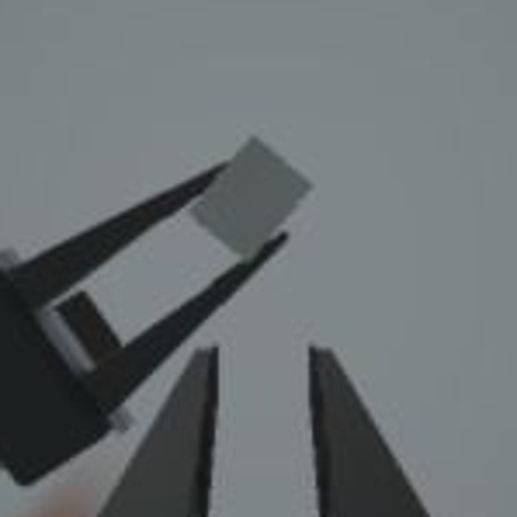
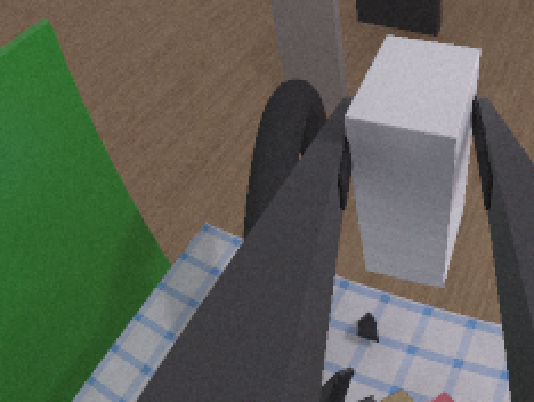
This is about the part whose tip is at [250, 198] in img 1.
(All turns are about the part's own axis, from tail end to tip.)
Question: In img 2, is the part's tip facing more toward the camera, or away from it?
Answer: away
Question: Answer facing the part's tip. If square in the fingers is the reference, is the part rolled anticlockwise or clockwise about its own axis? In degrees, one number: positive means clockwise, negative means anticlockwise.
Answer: -15
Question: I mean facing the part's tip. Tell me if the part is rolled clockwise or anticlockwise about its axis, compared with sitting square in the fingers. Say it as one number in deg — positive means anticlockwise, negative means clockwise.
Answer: 15
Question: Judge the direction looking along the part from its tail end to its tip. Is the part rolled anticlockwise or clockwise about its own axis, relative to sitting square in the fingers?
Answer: clockwise
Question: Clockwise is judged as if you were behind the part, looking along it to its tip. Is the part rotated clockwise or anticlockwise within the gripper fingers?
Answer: clockwise
